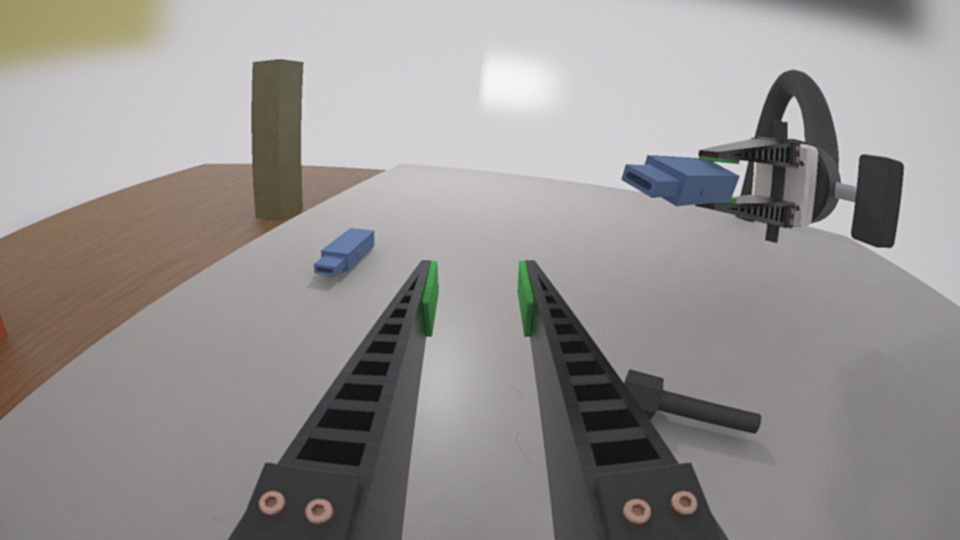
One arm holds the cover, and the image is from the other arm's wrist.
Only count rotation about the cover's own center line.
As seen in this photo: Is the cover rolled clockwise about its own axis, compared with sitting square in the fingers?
Yes
